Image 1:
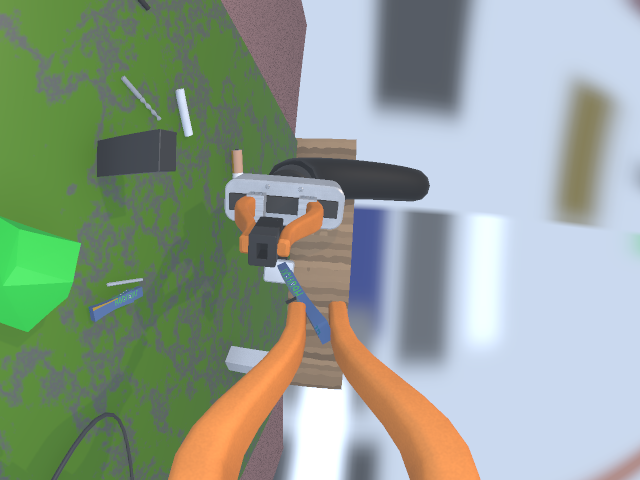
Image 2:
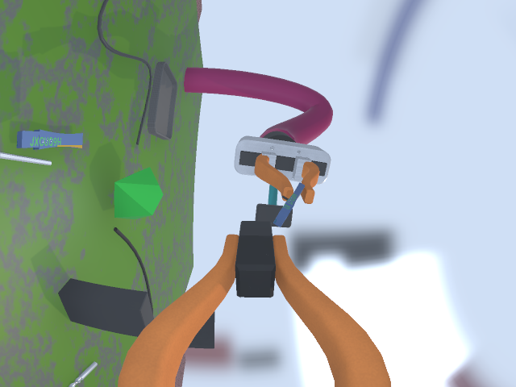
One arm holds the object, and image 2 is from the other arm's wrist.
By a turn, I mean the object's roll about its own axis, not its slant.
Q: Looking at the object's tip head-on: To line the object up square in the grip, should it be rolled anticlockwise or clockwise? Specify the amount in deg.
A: anticlockwise, 18°

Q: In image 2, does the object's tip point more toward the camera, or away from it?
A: toward

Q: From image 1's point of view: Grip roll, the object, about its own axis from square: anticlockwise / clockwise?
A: anticlockwise
